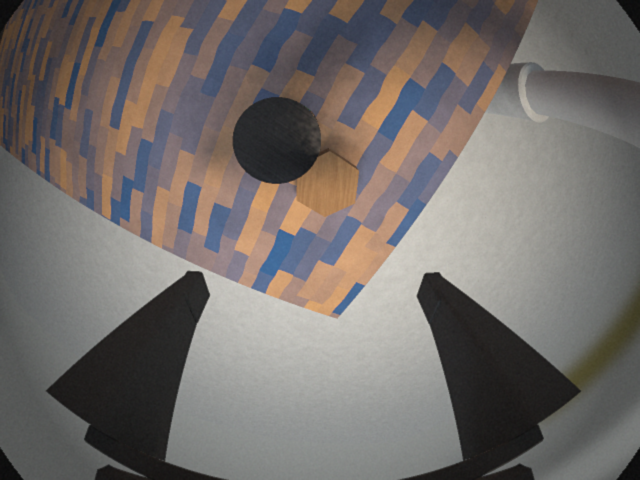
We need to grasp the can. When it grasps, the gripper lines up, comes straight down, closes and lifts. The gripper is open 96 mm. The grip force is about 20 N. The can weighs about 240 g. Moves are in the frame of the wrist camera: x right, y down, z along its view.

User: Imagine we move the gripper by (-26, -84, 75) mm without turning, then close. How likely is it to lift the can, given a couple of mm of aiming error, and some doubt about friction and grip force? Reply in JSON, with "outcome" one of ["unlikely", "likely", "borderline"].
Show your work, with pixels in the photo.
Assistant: Open fingertips: (223, 159) and (344, 157)
Their height above the table: 91 mm
Way in: clear.
The fingers overlap it by 43 mm from their tips.
Width at the pads: 48 mm
Once gripped, the pads press on it about 15° from head-on.
Weight: about 240 g
Center of mass: (288, 132), 18 mm horizontally from the middle of where it's gripped
The pads can hold that.
Answer: {"outcome": "likely"}

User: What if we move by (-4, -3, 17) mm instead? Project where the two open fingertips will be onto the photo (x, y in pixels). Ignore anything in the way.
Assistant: (215, 271) and (400, 272)

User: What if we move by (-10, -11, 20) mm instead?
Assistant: (206, 255) and (386, 257)

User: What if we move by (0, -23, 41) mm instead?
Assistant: (236, 235) and (393, 236)

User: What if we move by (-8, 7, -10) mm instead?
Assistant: (182, 303) and (410, 307)
